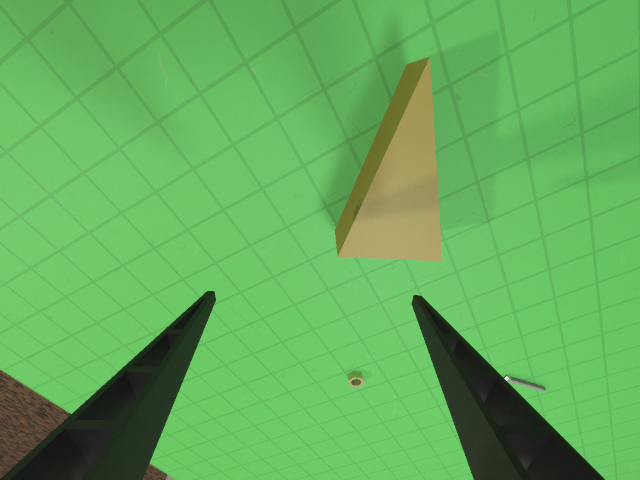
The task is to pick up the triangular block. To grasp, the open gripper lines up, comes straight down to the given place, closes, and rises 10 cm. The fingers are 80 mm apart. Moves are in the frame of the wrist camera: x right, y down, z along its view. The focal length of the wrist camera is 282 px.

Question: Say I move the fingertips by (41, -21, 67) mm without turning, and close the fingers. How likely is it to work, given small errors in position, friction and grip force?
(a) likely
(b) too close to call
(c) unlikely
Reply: b
